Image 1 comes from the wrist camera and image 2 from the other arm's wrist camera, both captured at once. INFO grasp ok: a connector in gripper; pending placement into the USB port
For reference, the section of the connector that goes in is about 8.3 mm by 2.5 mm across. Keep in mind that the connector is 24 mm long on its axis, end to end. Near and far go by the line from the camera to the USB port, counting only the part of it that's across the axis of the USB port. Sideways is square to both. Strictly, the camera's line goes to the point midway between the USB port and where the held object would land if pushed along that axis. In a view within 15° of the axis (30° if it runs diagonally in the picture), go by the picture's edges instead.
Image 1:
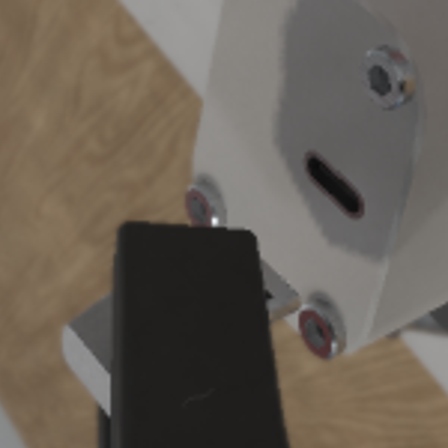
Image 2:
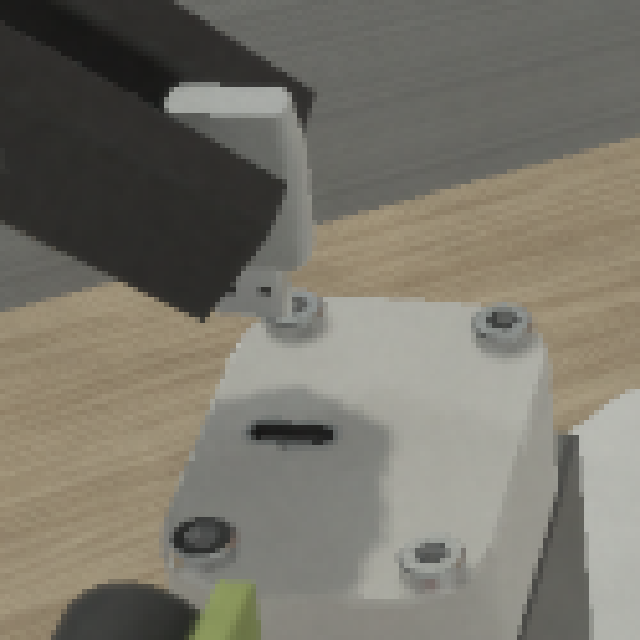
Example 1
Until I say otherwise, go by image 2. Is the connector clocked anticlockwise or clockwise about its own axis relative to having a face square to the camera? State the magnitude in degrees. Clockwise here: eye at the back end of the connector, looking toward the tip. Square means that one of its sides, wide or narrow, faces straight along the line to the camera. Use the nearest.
clockwise, 15 degrees
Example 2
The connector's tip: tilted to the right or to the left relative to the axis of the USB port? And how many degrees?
left, 1 degree
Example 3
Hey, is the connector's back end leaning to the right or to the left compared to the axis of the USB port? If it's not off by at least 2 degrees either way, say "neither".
neither
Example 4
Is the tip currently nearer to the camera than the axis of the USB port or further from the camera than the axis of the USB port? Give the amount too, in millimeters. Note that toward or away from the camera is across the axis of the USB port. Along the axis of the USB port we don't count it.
further, 7 mm
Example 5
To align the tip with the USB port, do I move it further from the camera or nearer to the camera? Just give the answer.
nearer
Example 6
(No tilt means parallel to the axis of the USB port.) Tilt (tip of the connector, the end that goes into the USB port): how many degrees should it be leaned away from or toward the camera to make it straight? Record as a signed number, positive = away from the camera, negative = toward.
3°
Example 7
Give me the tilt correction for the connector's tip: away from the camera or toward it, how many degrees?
Away from the camera, 3°
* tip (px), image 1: (277, 280)
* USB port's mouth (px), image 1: (333, 184)
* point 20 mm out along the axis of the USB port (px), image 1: (197, 244)
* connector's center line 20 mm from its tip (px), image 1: (129, 358)
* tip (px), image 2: (252, 310)
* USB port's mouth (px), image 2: (291, 433)
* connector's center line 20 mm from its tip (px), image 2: (231, 139)
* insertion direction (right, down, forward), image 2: [-0.01, 0.76, 0.65]
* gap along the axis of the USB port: 11 mm
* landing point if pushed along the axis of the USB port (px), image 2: (264, 394)
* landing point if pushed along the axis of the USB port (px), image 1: (348, 247)
